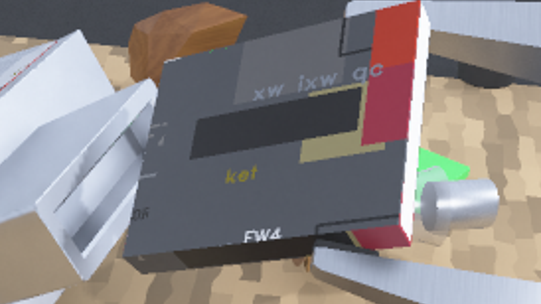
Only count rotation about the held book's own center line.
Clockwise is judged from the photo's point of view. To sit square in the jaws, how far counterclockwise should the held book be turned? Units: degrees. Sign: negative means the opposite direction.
0
